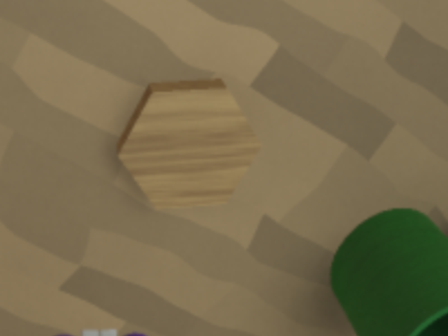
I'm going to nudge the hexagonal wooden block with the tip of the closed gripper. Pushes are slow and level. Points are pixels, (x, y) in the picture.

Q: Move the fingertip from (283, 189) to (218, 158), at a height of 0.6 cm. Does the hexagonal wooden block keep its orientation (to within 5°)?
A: Yes
